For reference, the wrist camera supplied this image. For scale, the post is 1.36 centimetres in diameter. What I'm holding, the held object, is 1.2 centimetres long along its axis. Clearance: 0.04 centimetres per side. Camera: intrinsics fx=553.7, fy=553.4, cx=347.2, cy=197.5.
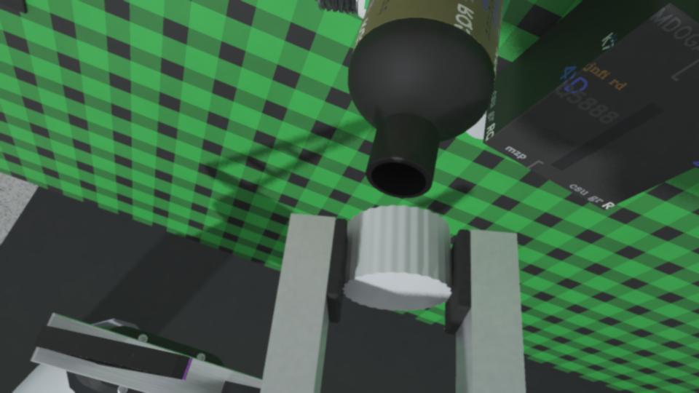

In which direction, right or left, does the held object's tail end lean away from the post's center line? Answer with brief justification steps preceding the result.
Leading end at x=398, y=230
10 mm back along its center line: x=397, y=281
If it were straight, that would be at x=388, y=278
The difference has a component of 9.2 px right
At about 5.78 px/mm, that's 9.2 / 5.78 = 1.6 mm
Its tail end leans asin(1.6 / 10) = 9° that way, so its leading end points left
Final answer: right
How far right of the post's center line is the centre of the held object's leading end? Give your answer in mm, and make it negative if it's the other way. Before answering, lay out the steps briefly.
Leading end at x=398, y=230, post at x=398, y=179
Gap along the axis ≈ 12.8 mm
Pushed straight on, it lands at x=409, y=174
Its miss has a component of 9.8 px right
Scale that way ≈ 5.08 px/mm
Offset = 9.8 / 5.08 = 1.9 mm
Final answer: 1.9
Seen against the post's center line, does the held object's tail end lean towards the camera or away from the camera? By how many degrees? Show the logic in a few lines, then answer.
If it were straight, the held object would be seen about 60° from end-on
It's seen about 63° from end-on
Its tail end leans 63 - 60 = 3° away from the camera, so its leading end points towards the camera
Final answer: 3 degrees away
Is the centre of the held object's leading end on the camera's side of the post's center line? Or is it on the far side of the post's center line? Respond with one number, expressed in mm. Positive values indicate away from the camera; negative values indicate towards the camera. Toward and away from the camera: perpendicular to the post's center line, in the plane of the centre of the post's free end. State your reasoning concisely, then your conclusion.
Leading end at x=398, y=230, post at x=398, y=179
Gap along the axis ≈ 12.8 mm
Pushed straight on, it lands at x=409, y=174
Its miss has a component of 7.0 px towards the camera
Scale that way ≈ 2.96 px/mm
Offset = 7.0 / 2.96 = 2.4 mm
Final answer: -2.4
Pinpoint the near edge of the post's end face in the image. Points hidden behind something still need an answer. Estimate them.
x=402, y=159
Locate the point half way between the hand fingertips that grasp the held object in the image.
x=399, y=240
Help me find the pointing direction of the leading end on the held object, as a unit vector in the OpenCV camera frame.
[0.07, -0.87, 0.50]
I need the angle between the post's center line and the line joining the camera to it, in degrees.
55
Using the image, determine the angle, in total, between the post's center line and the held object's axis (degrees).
10
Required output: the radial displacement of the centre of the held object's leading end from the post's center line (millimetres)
3.1
